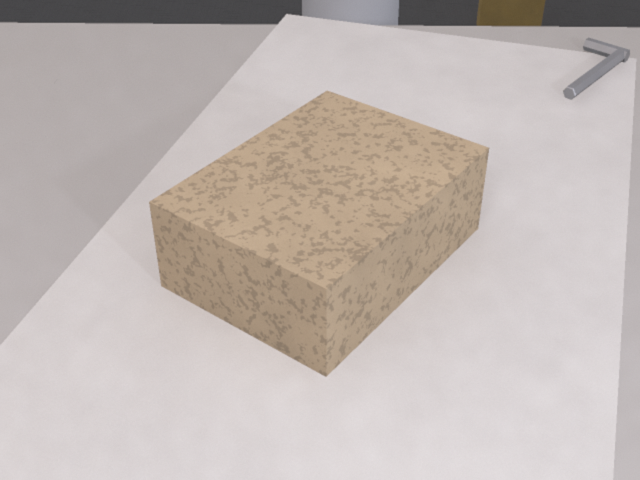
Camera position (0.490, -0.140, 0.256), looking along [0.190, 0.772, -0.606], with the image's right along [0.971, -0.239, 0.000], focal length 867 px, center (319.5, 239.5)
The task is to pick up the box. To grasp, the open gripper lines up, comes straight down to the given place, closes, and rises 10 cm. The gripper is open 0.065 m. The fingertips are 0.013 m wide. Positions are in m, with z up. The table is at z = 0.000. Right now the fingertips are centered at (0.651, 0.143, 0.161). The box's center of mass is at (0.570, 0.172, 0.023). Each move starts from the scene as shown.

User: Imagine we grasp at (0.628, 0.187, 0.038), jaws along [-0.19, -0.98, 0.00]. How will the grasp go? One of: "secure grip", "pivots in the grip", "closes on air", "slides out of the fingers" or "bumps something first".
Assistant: bumps something first

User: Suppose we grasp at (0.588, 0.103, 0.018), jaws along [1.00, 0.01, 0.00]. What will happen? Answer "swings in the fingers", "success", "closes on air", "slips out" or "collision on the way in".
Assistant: collision on the way in
